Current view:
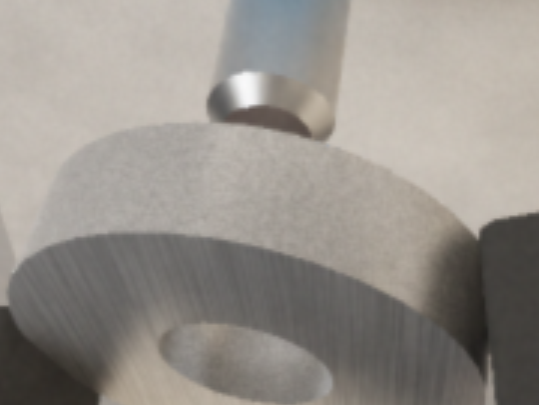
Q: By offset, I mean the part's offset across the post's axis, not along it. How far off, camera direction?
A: 4.5 mm too close to the camera.

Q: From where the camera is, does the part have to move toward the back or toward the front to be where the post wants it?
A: back

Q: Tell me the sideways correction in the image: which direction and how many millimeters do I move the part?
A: Left, 2.2 mm

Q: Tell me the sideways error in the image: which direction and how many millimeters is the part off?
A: Right, 2.2 mm

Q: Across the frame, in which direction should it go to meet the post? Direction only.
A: left

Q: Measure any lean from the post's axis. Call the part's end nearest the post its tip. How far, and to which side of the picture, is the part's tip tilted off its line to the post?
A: 5° to the right
